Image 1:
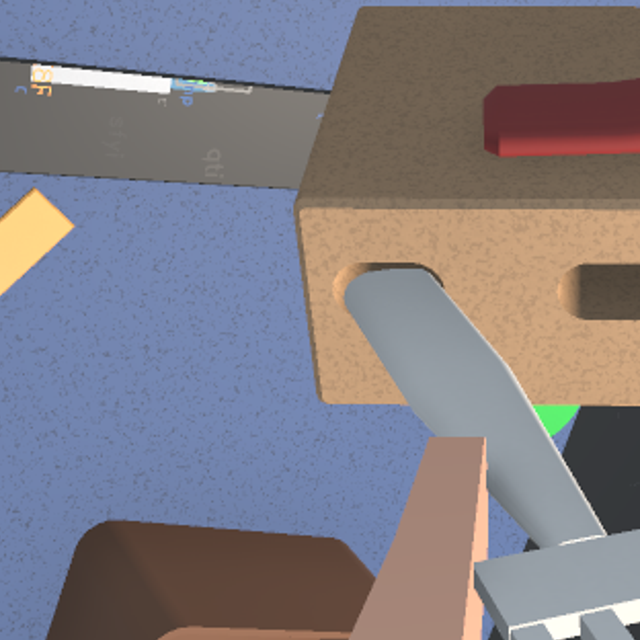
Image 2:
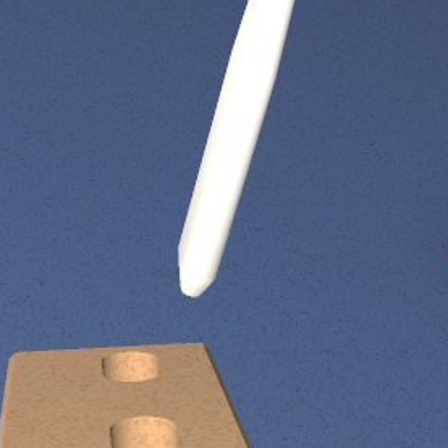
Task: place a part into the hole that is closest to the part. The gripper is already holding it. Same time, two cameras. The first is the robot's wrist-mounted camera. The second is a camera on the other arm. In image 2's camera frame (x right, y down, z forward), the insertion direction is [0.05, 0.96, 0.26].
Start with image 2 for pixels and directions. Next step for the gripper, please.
Swing the part's rear end 14.1° to the left and 19.7° away from the viewer, pivoting on its leading end. Shift the part 10 mm to the left. Then push it straight in.
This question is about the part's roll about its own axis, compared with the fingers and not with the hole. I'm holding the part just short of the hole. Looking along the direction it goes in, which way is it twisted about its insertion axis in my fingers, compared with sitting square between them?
Counterclockwise
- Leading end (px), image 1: (382, 282)
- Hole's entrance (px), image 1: (388, 291)
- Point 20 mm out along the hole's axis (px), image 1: (370, 379)
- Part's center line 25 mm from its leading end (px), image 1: (435, 353)
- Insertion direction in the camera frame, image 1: [0.01, -0.59, 0.81]
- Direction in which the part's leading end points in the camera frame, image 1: [-0.34, -0.36, 0.87]
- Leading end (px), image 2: (190, 283)
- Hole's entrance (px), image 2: (130, 366)
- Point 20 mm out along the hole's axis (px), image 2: (125, 240)
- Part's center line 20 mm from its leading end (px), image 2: (223, 168)
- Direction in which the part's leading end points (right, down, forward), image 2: [-0.18, 0.80, 0.57]
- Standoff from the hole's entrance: 13 mm
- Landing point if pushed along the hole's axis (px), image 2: (192, 365)
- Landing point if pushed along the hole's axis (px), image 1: (394, 229)
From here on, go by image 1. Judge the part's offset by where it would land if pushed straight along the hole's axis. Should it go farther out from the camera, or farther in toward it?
Farther out from the camera, 10 mm.
